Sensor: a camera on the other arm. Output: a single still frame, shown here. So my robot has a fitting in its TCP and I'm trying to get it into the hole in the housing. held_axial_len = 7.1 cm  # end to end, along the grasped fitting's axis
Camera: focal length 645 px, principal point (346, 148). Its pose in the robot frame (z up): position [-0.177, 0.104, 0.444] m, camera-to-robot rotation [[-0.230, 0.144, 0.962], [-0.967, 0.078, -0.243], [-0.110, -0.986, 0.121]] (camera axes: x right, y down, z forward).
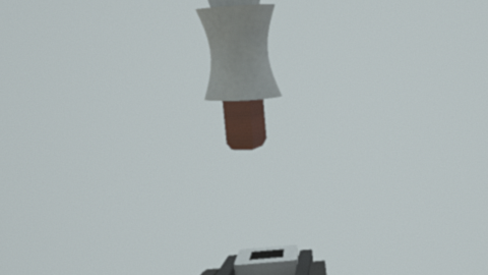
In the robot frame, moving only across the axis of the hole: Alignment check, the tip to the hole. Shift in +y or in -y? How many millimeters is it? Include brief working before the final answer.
Move right ≈ 1.9 mm, along [-0.10, -0.99, -0.01]
Move away from the camera ≈ -0.3 mm, along [0.97, -0.10, 0.22]
y: 1.9 × -0.99 + -0.3 × -0.1 = -1.9 mm
Answer: -y, 1.9 mm
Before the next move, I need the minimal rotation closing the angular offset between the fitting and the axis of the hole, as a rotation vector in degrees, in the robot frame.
[1, 5, 0]
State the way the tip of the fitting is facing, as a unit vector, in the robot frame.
[0.30, -0.02, -0.95]
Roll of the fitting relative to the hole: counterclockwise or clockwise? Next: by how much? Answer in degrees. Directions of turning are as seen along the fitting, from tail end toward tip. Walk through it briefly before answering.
Across its tip, its midline runs from (237, 147) to (257, 147)
Matched to the hole, that would run from (235, 148) to (258, 147)
So it's rolled about 23° clockwise
Answer: clockwise, 23°
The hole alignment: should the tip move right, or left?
right
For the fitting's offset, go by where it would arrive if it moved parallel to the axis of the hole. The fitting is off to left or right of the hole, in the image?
Left
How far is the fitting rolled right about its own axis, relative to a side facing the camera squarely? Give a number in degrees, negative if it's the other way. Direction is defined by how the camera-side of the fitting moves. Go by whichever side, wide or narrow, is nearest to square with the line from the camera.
-28
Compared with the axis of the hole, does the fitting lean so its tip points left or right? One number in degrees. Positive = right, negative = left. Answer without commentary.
0
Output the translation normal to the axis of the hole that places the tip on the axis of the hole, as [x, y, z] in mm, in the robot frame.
[-0.5, -1.9, -0.1]
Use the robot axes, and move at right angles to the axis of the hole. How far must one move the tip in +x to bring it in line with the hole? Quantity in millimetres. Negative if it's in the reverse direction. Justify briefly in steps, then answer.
Move right ≈ 1.9 mm, along [-0.10, -0.99, -0.01]
Move away from the camera ≈ -0.3 mm, along [0.97, -0.10, 0.22]
x: 1.9 × -0.1 + -0.3 × 0.97 = -0.5 mm
Answer: -0.5
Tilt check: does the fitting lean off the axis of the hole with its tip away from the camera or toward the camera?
away
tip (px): (247, 147)
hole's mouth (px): (267, 254)
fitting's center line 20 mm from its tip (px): (237, 33)
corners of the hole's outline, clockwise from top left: (251, 251), (284, 248), (283, 257), (248, 260)
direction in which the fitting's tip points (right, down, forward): [0.06, 0.98, 0.18]
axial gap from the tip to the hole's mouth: 19.6 mm
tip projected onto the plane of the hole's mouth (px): (256, 255)
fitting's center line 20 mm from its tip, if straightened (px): (238, 34)
